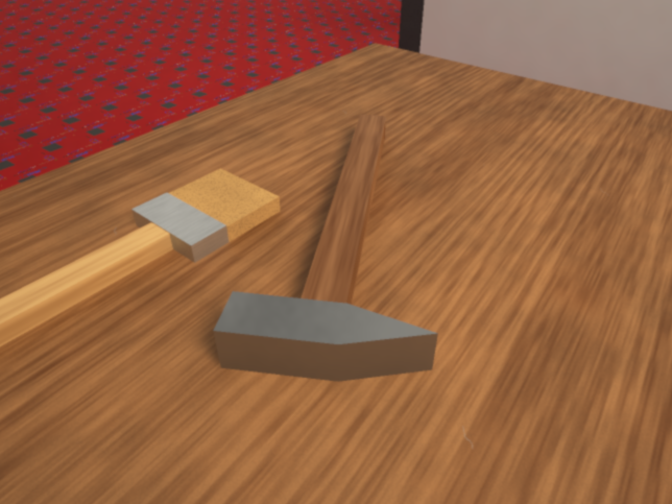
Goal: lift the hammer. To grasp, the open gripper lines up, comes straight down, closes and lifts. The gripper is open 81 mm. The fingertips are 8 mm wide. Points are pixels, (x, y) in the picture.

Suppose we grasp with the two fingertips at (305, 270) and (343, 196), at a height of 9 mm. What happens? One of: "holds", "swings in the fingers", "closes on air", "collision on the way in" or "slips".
collision on the way in
